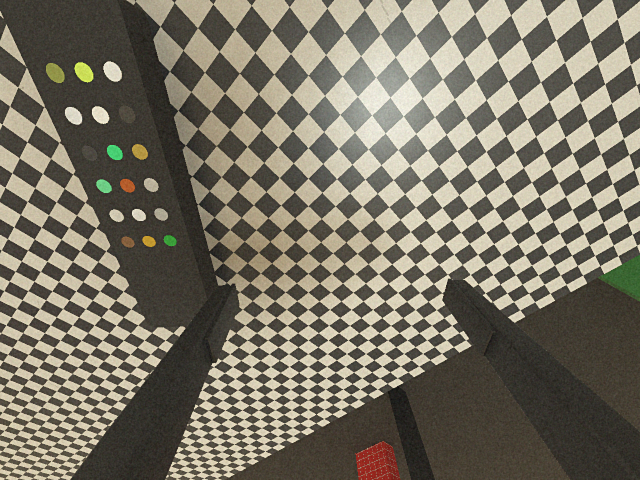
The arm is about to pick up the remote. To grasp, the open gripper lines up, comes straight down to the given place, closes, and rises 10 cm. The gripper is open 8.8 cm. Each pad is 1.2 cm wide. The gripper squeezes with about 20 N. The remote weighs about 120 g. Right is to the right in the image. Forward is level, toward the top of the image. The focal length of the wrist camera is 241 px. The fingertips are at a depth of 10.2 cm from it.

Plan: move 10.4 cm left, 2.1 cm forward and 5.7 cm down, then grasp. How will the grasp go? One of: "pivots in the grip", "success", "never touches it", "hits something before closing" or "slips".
success

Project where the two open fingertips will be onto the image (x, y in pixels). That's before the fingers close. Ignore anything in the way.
(81, 204) and (231, 201)
